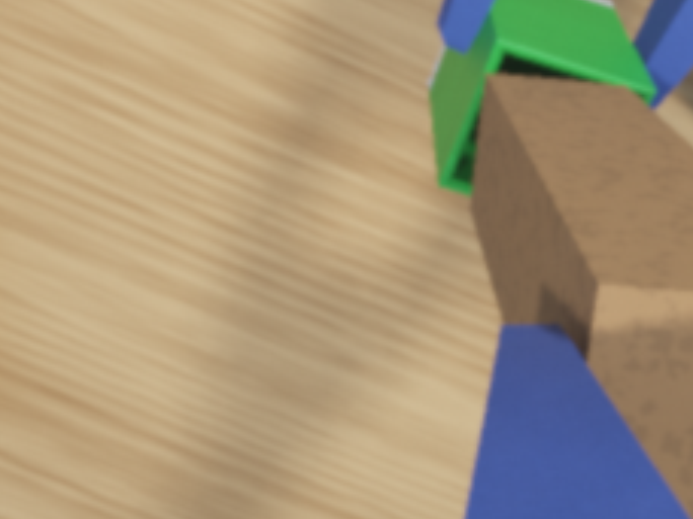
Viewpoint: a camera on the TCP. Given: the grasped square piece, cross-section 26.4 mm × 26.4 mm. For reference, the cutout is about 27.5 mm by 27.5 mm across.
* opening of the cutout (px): [544, 140]
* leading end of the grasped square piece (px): [546, 148]
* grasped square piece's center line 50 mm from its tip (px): [592, 223]
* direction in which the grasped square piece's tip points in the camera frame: [-0.02, -0.31, 0.95]
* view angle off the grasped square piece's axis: 15.4°
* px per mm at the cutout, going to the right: 5.3
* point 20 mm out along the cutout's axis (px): [558, 187]
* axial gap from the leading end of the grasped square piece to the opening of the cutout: 0.0033 m
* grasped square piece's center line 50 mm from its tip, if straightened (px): [585, 286]
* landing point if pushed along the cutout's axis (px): [544, 141]
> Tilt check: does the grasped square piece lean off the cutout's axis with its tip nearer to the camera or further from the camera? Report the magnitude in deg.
further, 11.2°
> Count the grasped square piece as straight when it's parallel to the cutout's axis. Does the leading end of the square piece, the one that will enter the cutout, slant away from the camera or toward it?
away
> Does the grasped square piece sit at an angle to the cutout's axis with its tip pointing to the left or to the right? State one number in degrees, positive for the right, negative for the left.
-4.1
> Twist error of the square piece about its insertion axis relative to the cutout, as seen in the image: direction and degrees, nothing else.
counterclockwise 13.6°
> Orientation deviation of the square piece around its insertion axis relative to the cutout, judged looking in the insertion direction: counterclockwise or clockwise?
counterclockwise
